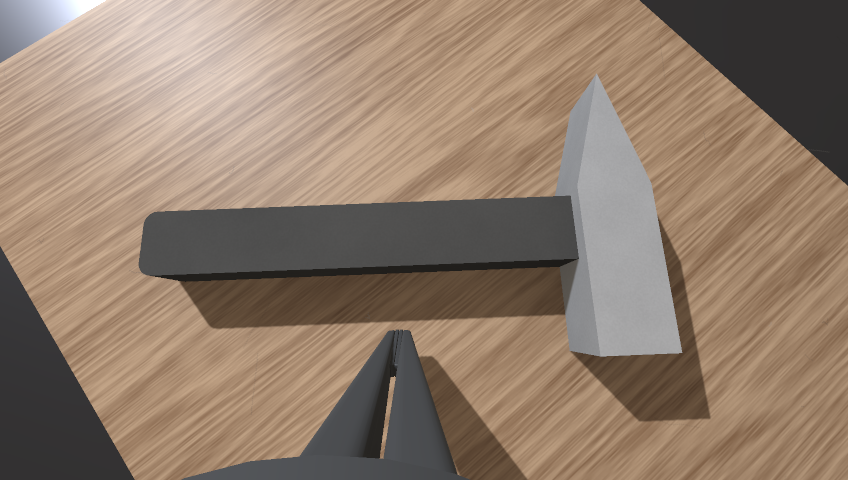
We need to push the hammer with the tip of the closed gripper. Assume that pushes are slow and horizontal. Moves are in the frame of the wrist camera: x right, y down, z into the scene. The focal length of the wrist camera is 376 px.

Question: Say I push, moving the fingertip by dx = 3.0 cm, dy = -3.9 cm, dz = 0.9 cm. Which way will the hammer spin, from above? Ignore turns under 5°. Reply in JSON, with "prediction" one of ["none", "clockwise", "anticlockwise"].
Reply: {"prediction": "clockwise"}

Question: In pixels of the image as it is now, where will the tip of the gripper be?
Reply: (474, 233)

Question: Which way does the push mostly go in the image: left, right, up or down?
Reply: up

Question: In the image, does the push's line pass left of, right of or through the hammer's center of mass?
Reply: Left of it

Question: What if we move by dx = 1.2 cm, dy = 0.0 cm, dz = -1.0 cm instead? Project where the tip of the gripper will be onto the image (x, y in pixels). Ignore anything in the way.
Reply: (431, 341)
